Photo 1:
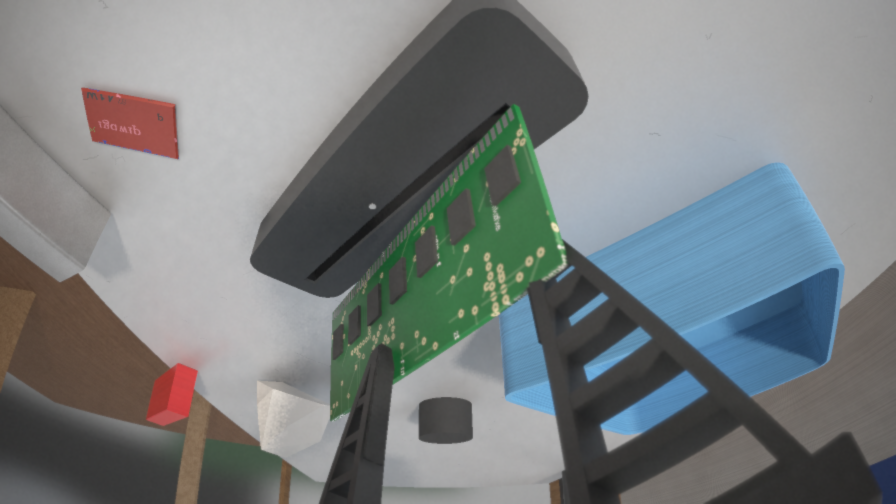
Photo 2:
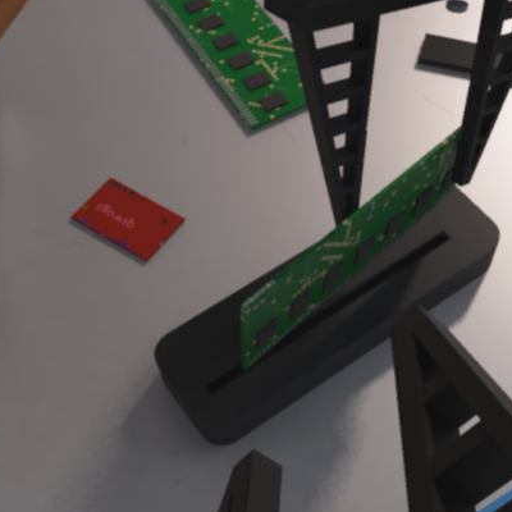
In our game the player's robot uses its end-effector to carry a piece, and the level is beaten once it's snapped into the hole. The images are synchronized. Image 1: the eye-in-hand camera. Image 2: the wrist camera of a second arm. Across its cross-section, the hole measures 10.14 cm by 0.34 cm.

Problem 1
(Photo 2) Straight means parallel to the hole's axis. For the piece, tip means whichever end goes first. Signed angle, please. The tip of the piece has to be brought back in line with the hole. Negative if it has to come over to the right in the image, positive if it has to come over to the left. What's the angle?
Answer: -4°

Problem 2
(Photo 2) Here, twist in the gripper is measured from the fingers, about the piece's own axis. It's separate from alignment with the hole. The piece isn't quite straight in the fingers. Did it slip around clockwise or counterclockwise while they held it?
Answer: It slipped around counterclockwise, 11 degrees.

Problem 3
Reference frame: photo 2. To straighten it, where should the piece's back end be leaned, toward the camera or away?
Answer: It should be leaned away from the camera.

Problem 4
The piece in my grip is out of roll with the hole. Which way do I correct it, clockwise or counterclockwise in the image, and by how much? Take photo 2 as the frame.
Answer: Clockwise, by 9°.

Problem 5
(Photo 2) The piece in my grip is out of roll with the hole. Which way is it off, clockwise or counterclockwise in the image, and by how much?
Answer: Counterclockwise, by 9°.

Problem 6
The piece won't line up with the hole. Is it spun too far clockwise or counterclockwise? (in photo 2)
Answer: It's spun 9° too far counterclockwise.

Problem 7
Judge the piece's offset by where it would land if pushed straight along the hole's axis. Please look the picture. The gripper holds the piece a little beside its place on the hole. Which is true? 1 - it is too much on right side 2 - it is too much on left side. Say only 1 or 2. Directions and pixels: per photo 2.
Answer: 1

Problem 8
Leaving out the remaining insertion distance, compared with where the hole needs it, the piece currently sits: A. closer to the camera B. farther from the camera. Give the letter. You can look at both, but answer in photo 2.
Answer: B

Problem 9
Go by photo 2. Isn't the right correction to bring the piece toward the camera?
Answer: Yes

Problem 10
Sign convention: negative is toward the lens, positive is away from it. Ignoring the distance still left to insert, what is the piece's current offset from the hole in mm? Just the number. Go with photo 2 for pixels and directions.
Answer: 5
